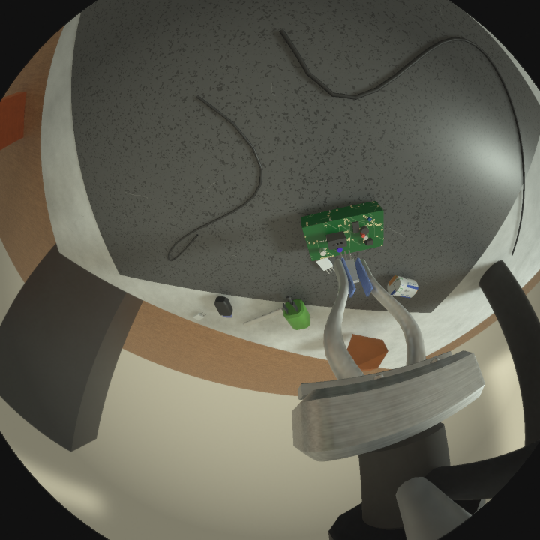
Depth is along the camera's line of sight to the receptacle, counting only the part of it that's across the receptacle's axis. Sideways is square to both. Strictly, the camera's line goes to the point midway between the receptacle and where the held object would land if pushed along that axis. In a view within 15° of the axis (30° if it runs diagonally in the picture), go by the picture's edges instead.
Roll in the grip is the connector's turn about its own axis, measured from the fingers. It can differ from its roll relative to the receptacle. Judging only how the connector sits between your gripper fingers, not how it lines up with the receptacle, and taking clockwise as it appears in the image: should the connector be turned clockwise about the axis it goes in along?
Yes
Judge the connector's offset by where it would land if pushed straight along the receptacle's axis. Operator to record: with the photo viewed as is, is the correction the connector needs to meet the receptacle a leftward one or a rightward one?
Leftward
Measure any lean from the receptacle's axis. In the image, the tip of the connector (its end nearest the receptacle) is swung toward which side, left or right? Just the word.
right
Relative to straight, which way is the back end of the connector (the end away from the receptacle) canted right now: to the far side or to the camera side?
Far side
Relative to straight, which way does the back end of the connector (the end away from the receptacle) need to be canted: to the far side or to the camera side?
Camera side
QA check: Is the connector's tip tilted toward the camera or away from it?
The tip is tilted 17° toward the camera.
